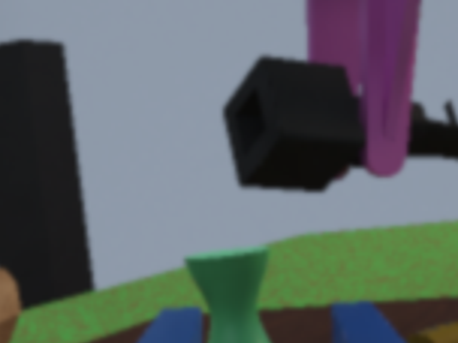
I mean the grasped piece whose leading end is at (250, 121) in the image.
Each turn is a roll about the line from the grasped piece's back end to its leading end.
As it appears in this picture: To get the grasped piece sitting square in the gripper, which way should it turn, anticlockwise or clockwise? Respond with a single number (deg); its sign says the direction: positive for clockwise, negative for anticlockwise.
29

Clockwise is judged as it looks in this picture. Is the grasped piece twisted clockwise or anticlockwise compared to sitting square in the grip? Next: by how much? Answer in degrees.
29 deg anticlockwise
